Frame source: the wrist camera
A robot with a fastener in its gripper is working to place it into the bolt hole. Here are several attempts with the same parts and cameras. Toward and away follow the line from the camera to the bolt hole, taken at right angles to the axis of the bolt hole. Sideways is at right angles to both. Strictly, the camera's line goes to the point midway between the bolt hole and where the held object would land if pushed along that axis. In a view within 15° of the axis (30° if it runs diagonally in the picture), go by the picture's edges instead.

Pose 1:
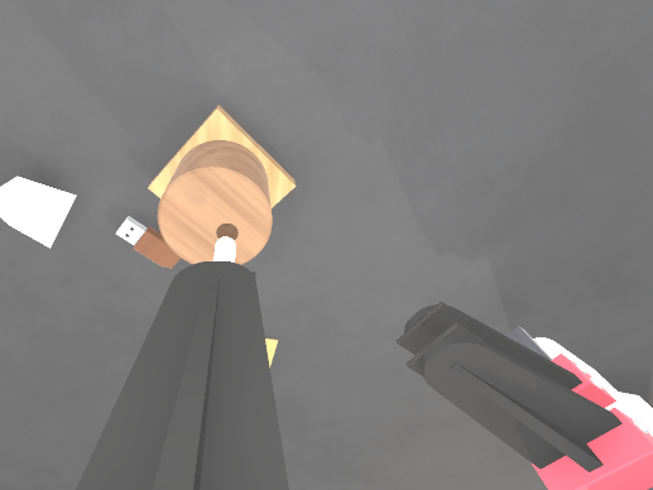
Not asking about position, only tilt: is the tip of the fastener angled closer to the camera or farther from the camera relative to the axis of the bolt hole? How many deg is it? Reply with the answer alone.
0°
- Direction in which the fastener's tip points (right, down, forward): [0.00, -0.51, 0.86]

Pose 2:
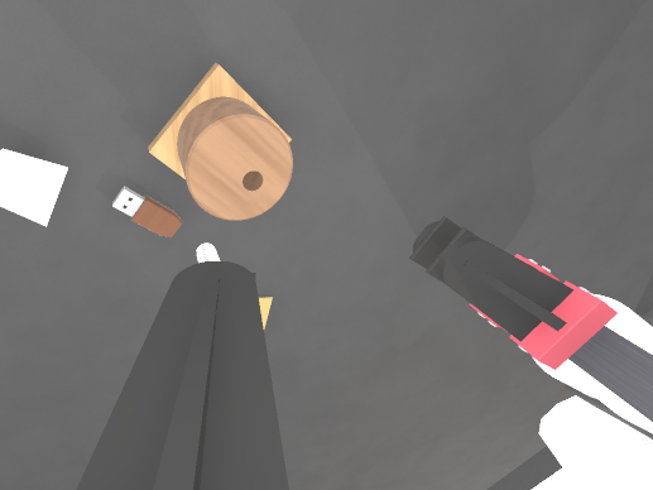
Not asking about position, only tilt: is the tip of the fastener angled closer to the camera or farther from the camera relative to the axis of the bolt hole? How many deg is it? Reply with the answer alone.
Farther, 5°
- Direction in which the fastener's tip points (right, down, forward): [-0.26, -0.44, 0.86]
